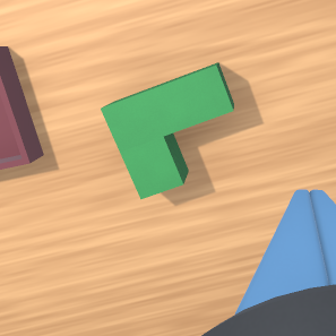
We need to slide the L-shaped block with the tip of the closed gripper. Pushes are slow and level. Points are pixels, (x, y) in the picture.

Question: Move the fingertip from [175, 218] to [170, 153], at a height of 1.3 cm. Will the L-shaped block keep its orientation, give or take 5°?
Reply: Yes.
